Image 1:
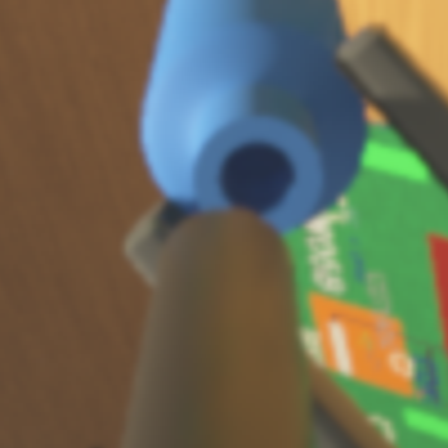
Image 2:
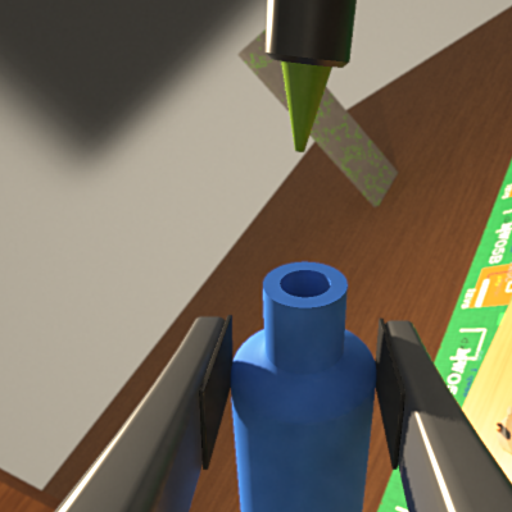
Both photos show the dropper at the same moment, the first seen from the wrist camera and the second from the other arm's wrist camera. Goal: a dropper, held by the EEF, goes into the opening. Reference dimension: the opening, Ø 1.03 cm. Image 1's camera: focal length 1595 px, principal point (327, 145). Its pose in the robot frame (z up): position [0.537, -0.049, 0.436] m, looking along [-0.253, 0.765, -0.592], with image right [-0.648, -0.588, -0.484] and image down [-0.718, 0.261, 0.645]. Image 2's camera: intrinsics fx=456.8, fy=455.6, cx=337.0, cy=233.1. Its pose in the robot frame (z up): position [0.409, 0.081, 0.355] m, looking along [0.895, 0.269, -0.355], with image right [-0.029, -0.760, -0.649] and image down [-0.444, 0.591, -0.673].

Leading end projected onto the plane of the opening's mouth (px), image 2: (299, 273)
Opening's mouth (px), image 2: (305, 283)
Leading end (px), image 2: (299, 151)
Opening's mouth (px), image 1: (257, 178)
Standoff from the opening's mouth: 26.3 mm
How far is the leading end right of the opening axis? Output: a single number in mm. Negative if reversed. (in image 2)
-1.3
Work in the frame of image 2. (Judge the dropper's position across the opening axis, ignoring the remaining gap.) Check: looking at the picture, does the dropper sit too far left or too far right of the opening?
Too far left
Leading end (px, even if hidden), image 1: (227, 235)
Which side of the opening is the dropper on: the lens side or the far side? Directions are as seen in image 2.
the far side
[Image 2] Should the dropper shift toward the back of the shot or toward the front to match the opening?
Toward the front
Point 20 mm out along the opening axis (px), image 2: (306, 190)
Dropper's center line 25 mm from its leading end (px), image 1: (225, 298)
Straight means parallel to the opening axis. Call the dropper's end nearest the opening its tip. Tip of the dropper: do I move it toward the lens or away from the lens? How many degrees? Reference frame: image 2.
Away from the lens, 4°
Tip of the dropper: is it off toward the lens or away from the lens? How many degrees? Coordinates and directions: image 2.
Toward the lens, 4°
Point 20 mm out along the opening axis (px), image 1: (258, 231)
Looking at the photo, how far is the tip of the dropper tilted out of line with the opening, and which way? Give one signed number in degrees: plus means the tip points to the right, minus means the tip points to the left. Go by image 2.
-4°
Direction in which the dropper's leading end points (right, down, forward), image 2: [-0.11, 0.92, 0.37]
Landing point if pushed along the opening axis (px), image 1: (230, 165)
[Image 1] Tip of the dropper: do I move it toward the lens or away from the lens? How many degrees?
Toward the lens, 6°
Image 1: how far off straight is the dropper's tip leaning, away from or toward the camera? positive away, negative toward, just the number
+6°
